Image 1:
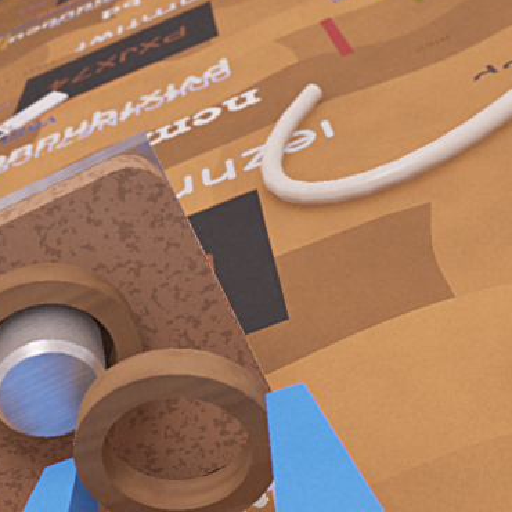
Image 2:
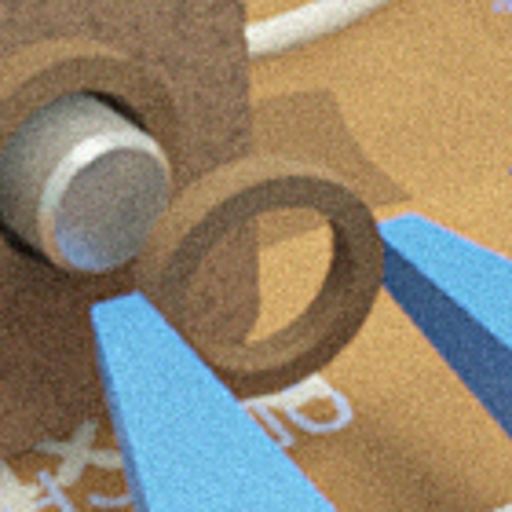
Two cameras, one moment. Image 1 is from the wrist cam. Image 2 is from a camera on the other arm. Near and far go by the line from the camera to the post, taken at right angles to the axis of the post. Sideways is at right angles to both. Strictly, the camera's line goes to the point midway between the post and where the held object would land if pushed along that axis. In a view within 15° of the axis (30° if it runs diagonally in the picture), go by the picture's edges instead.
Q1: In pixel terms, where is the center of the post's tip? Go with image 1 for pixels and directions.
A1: [49, 395]
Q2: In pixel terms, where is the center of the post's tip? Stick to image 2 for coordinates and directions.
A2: [112, 208]
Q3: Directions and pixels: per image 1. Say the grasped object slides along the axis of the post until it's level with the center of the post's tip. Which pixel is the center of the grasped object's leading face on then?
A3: [172, 408]
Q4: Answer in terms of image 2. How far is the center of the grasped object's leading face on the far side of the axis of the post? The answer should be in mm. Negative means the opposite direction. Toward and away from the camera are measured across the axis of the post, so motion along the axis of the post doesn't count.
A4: 21
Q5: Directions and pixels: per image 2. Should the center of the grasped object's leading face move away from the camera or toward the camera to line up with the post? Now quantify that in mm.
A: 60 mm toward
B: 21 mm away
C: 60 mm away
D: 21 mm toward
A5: D
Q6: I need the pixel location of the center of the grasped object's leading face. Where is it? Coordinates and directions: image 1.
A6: [177, 427]
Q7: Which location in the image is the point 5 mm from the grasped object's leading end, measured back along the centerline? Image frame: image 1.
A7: [177, 448]
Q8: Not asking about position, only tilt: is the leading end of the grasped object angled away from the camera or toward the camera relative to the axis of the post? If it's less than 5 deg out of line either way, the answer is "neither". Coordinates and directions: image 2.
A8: Away
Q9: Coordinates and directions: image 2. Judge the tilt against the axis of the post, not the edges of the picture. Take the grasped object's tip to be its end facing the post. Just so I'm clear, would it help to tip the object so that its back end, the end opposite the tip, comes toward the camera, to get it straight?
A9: No
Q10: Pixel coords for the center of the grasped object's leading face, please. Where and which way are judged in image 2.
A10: [249, 266]
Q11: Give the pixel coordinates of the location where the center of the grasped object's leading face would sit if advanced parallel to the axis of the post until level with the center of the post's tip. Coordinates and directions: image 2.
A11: [227, 249]
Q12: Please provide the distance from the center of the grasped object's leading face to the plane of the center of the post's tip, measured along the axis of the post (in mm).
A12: 5 mm
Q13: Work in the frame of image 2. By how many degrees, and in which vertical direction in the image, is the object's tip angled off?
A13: 8° up
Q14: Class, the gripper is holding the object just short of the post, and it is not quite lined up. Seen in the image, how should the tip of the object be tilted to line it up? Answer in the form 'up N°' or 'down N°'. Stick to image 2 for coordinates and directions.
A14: down 8°
